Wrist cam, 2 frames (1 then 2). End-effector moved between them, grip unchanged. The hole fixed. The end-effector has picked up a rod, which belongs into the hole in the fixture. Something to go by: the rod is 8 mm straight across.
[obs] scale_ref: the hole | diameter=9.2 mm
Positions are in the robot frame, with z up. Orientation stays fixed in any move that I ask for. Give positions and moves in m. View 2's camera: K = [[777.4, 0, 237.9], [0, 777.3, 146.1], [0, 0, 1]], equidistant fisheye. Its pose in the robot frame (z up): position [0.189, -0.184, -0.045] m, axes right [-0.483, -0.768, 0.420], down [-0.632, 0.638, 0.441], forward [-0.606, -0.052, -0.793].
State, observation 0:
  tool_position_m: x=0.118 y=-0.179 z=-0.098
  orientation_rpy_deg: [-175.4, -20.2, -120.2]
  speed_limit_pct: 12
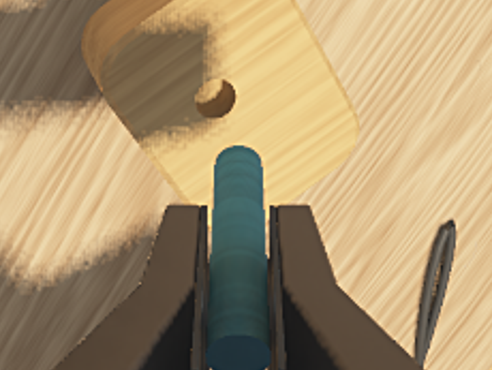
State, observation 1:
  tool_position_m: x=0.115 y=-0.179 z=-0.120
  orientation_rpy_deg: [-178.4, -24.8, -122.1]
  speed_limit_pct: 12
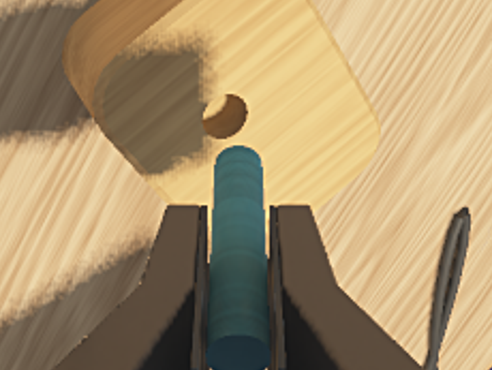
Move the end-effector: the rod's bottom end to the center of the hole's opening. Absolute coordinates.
x=0.113 y=-0.183 z=-0.137

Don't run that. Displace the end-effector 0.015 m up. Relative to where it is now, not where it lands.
x=0.000 y=0.000 z=0.015

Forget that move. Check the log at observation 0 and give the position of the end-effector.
x=0.118 y=-0.179 z=-0.098
